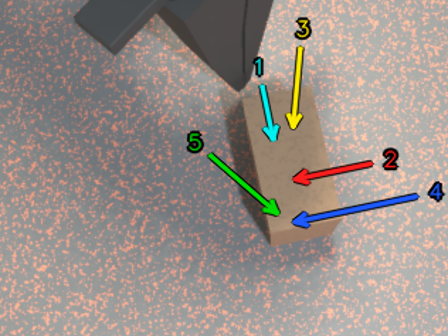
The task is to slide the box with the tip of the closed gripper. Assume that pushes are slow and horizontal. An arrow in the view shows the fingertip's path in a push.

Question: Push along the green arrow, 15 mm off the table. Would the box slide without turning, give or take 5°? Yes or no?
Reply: No
